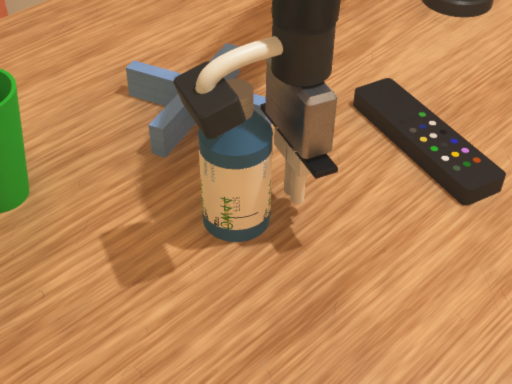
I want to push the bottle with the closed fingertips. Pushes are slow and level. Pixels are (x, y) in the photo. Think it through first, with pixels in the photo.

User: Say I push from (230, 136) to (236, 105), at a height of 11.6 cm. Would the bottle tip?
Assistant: Center of mass: (235, 169)
The push is 11.6 cm up, and the edge of the base is 3.0 cm past the center of mass.
Tipping takes table friction over about 0.3, and most tables have more.
Answer: Yes.
